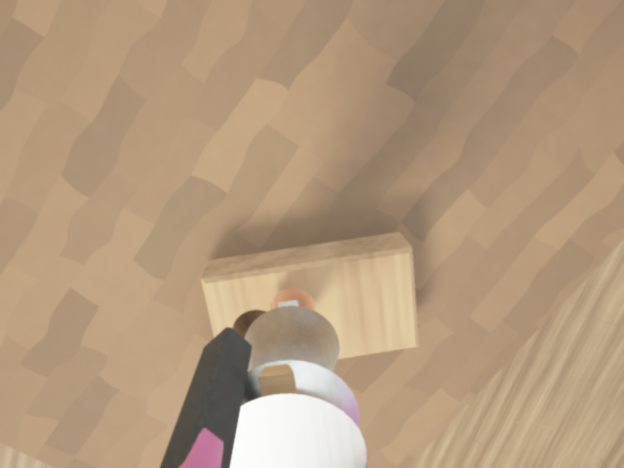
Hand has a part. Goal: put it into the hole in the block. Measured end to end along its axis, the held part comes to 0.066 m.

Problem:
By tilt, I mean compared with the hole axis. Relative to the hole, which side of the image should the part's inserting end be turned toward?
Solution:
Left

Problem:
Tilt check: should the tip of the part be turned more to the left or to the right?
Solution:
left

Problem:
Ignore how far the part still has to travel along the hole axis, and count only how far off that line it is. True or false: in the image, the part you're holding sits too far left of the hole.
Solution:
False

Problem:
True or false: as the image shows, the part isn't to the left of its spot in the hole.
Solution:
True

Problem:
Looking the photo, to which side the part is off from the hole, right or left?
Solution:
Right

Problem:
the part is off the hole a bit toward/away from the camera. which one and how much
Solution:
toward, 11.1 mm
